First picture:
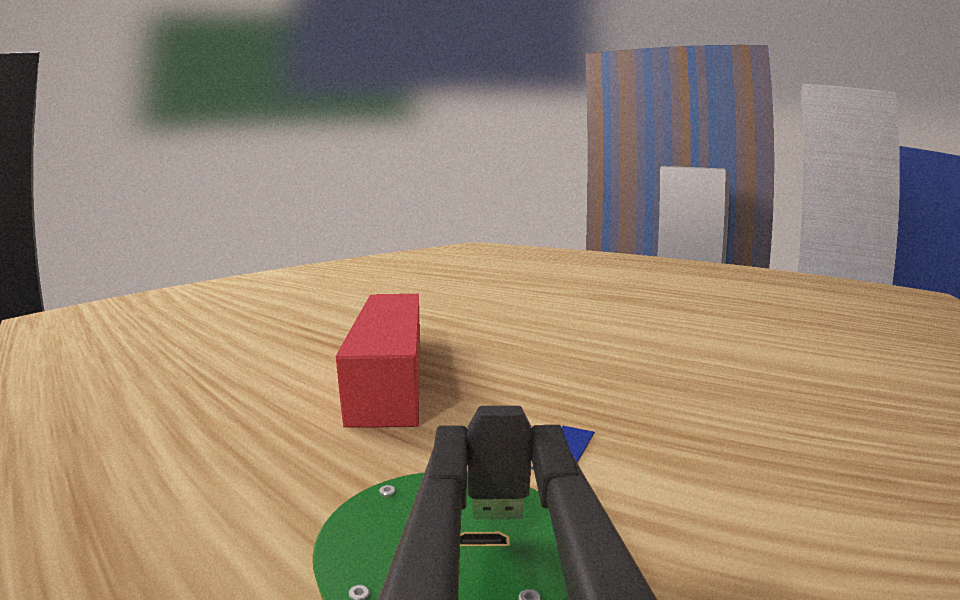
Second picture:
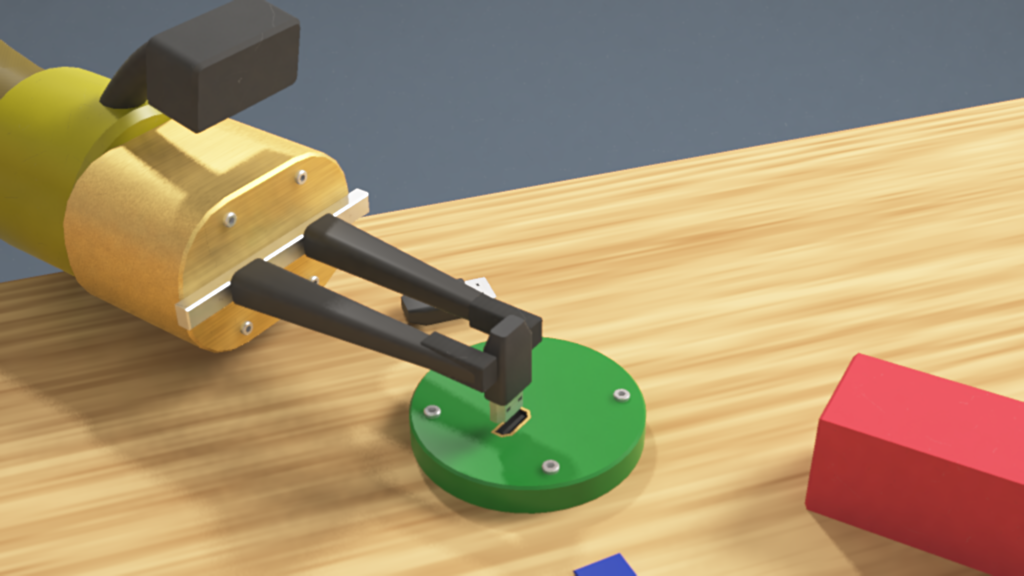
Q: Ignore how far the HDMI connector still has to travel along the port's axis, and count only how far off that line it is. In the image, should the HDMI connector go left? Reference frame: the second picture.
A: No

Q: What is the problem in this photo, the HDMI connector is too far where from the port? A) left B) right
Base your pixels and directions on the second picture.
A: A

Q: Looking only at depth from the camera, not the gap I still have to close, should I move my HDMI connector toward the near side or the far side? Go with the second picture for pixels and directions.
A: Toward the far side.
